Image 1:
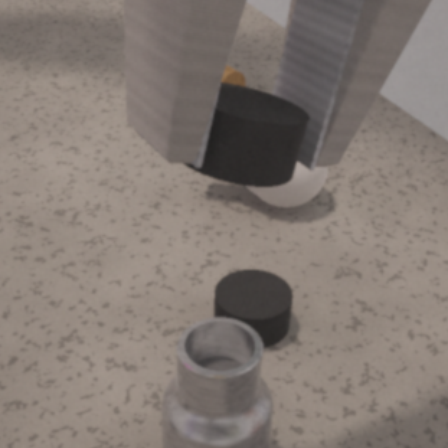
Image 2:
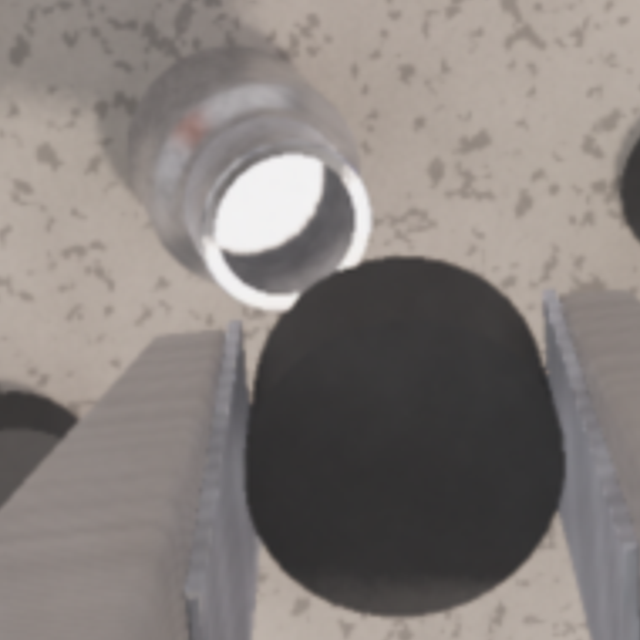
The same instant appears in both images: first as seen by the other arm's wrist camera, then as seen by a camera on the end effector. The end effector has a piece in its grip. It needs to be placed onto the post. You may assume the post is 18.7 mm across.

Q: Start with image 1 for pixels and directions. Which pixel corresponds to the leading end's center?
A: (232, 161)
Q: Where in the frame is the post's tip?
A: (220, 345)
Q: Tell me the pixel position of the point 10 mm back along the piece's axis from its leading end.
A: (244, 110)
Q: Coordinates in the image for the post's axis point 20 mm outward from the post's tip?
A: (222, 271)
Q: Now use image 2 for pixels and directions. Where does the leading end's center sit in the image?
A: (399, 392)
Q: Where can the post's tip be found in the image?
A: (287, 227)
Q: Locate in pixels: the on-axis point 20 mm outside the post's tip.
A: (332, 289)
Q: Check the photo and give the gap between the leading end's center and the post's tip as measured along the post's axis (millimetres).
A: 45.2 mm
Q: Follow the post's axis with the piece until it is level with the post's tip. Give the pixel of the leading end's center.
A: (280, 223)
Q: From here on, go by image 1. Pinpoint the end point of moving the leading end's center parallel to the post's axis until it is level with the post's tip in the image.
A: (224, 345)
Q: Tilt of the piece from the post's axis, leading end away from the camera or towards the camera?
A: Towards
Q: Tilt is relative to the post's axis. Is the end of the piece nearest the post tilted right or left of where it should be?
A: left
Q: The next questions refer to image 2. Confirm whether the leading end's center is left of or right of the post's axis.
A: Left
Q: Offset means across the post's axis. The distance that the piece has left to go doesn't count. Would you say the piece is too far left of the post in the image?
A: Yes
